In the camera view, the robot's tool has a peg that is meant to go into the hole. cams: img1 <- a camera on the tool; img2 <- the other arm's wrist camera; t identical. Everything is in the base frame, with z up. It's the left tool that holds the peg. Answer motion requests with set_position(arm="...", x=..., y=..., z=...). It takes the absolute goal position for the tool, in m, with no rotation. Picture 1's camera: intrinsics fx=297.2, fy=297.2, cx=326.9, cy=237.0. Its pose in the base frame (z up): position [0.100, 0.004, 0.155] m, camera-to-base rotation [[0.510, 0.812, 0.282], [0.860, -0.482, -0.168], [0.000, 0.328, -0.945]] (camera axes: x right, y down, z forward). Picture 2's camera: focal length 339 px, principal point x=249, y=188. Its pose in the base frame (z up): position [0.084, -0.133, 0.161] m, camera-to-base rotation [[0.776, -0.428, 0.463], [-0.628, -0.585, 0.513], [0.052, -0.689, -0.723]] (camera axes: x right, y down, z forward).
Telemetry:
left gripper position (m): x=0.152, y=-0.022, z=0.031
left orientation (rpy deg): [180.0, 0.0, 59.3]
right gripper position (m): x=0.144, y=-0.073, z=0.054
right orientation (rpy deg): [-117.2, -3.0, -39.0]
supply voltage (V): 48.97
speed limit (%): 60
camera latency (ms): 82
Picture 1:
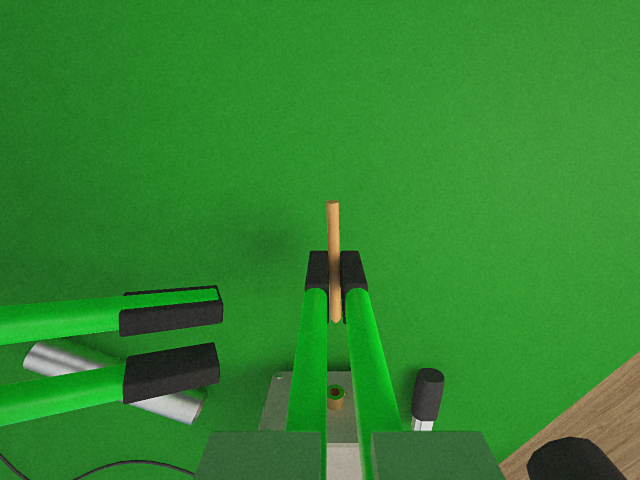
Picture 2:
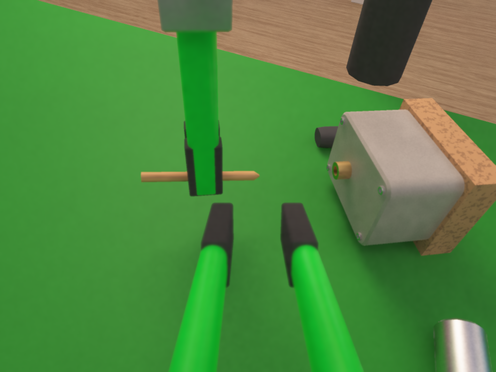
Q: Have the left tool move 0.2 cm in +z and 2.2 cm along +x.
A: set_position(arm="left", x=0.174, y=-0.022, z=0.033)
